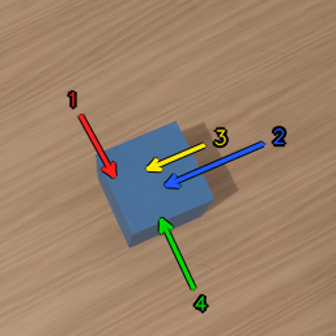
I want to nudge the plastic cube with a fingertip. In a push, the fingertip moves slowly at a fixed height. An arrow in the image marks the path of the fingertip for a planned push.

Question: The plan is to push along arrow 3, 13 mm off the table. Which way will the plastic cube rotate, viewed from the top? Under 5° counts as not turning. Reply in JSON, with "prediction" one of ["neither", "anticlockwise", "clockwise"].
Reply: {"prediction": "anticlockwise"}
